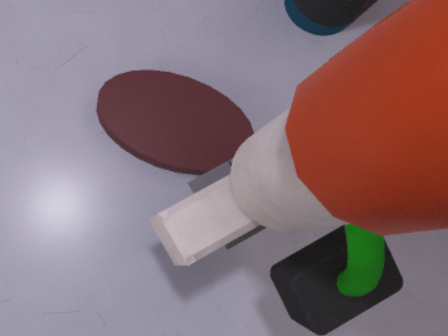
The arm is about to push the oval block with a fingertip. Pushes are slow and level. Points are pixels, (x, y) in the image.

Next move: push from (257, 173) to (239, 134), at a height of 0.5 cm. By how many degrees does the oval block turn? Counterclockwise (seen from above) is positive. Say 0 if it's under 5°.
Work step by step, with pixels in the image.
In the image, it goes mostly up.
The center of mass is at (172, 122).
The push's line passes right of the center of mass.
Pushing up, right of the center of mass, turns it counterclockwise.
Answer: 17
